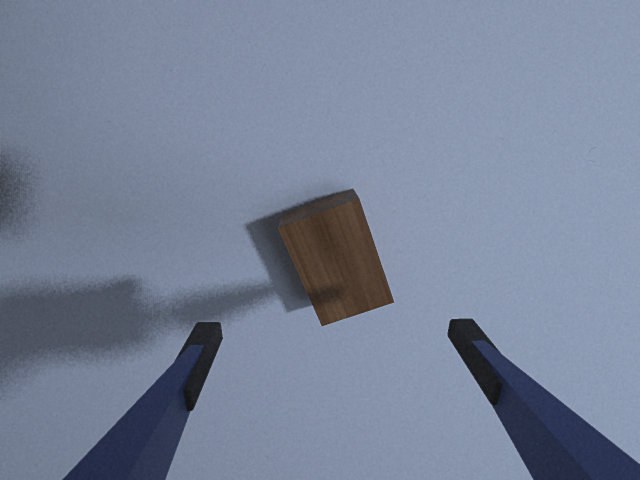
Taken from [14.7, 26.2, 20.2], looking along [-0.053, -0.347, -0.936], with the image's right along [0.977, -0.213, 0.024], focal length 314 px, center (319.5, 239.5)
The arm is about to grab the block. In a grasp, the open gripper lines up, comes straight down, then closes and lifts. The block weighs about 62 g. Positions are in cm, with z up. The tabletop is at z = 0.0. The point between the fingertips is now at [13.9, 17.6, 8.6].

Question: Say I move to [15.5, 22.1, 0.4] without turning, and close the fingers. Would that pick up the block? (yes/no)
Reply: no

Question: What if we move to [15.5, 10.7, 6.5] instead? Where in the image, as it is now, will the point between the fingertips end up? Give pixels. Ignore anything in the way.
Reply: [383, 399]

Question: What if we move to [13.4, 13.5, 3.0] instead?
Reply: [334, 329]

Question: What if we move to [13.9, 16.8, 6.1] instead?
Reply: [335, 313]

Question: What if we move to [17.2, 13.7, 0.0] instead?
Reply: [382, 292]
